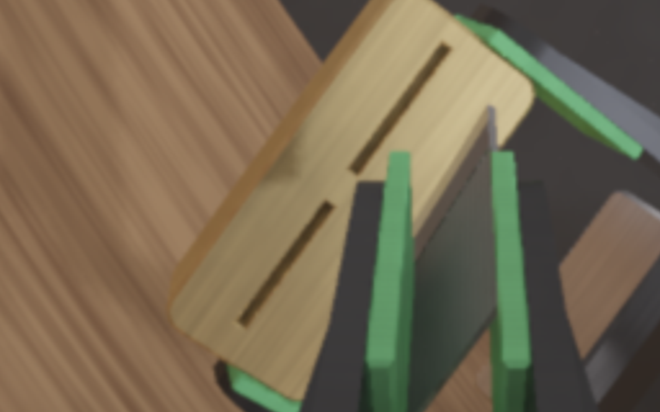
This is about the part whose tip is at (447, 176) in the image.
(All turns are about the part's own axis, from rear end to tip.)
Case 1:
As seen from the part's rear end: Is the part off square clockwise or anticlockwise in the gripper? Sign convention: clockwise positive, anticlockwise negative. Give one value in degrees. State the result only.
+28
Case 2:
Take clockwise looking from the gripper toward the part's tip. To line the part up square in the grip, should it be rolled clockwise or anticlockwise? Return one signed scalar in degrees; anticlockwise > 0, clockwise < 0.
+28
